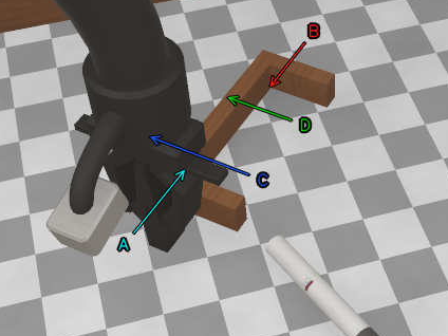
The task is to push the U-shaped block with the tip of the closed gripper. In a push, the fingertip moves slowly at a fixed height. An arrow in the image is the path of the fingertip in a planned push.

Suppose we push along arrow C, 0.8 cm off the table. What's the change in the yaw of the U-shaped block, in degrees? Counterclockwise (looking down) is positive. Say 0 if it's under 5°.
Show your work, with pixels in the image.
The push goes from (248, 174) to (151, 137).
In the image, it goes mostly left.
The center of mass is at (236, 130).
The push's line passes below the center of mass.
Pushing left, below the center of mass, turns it clockwise.
Answer: -33
